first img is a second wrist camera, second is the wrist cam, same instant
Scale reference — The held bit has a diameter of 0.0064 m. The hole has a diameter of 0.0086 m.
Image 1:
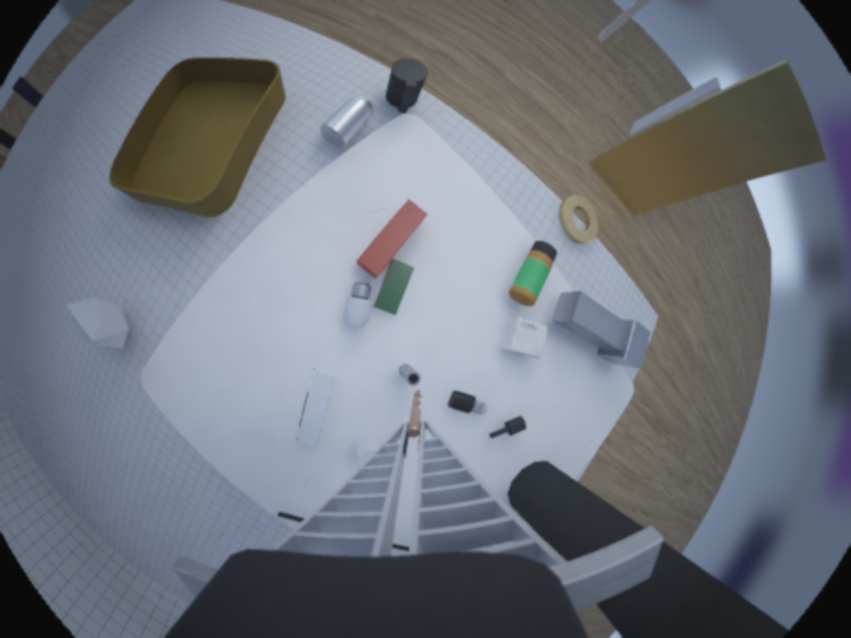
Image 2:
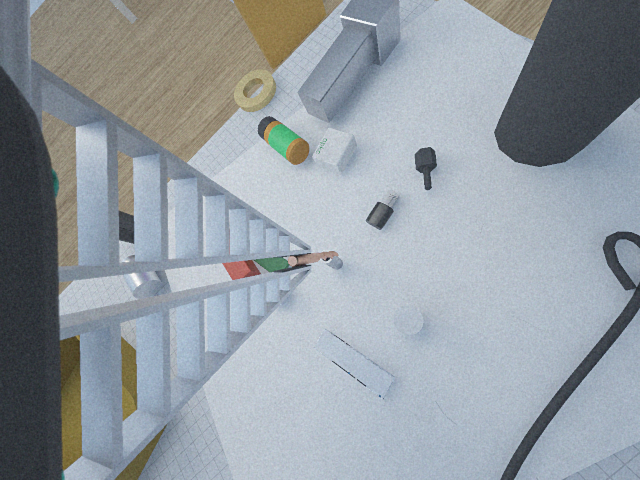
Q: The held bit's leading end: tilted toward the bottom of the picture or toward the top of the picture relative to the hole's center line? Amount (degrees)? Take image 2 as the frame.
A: up, 14°
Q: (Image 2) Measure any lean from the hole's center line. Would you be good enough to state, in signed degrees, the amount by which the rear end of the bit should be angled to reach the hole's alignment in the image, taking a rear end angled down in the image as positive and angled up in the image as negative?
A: -14°
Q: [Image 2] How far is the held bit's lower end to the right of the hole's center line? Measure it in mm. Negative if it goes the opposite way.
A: 10
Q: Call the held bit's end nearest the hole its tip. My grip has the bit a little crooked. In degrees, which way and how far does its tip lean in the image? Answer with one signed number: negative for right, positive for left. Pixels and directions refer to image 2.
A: -3°
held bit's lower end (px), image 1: [418, 393]
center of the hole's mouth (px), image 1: [413, 378]
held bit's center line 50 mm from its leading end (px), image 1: [415, 415]
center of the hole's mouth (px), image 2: [326, 256]
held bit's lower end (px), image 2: [335, 254]
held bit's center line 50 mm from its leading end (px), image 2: [311, 258]
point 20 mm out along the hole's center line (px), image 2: [318, 251]
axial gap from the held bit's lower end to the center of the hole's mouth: 7 mm
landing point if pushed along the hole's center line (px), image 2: [337, 256]
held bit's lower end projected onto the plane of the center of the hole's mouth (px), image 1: [416, 390]
